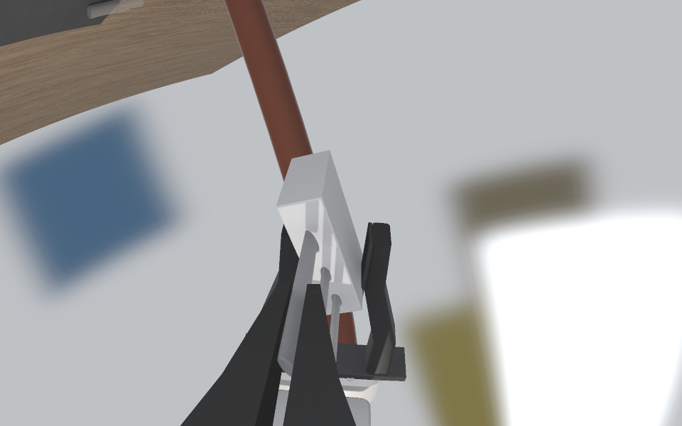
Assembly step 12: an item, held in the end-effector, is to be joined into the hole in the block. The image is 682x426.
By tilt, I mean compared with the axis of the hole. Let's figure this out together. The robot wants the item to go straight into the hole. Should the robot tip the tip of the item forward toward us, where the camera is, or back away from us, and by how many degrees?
Forward toward us, 17 degrees.

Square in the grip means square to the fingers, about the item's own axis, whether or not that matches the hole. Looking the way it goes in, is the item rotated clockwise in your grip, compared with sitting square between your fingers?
No

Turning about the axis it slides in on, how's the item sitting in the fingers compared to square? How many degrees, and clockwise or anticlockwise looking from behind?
31 degrees anticlockwise

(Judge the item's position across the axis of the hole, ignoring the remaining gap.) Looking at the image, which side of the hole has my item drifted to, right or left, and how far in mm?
Left, 1.2 mm

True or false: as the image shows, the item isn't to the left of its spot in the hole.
False

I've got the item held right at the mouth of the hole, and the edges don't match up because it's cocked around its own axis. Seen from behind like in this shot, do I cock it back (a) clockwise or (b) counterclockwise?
a

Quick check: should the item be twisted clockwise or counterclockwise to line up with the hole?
clockwise

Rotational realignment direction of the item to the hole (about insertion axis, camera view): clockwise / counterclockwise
clockwise

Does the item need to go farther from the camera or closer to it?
Farther from the camera, by 3.8 mm.

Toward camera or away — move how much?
3.8 mm away from the camera.

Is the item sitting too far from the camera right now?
No
